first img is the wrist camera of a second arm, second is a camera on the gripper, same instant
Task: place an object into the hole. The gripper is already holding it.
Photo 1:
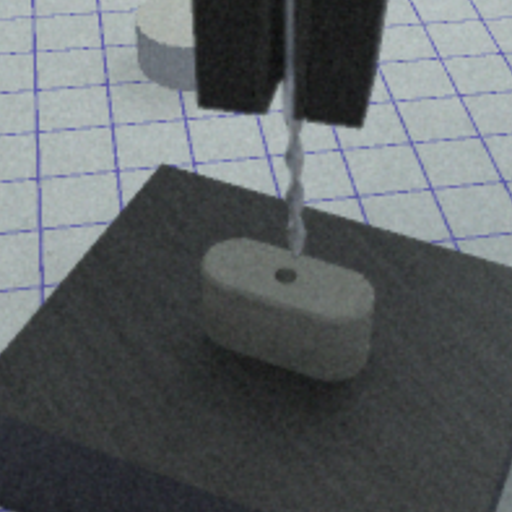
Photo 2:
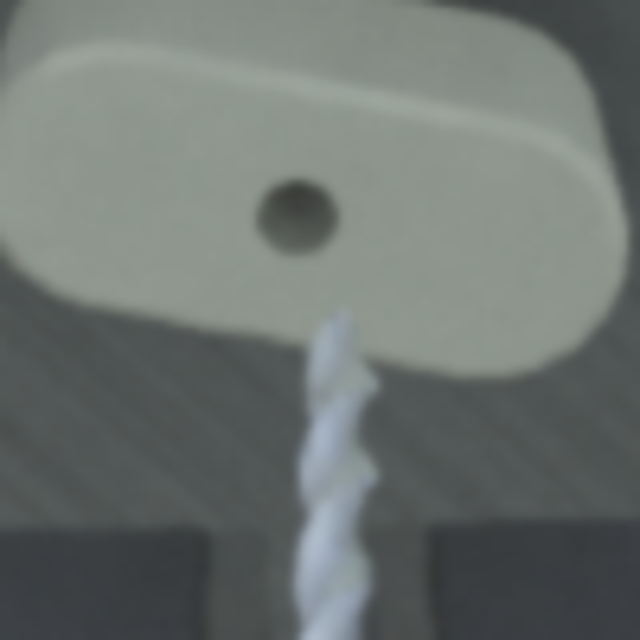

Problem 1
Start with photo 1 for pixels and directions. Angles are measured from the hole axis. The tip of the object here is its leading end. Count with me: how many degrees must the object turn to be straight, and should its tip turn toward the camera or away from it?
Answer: 2 degrees, toward the camera.

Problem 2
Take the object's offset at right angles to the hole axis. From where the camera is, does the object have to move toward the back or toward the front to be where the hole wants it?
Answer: back

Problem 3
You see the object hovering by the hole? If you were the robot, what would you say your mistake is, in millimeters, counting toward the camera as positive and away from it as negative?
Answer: +3.3 mm

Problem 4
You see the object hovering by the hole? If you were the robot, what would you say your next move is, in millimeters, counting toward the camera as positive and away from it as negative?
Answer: -3.3 mm

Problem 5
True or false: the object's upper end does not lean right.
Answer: true

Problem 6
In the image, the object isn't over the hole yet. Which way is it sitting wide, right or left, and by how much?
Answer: Right, 1.7 mm

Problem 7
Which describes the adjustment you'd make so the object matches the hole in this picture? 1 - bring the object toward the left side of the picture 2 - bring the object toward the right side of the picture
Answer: 1
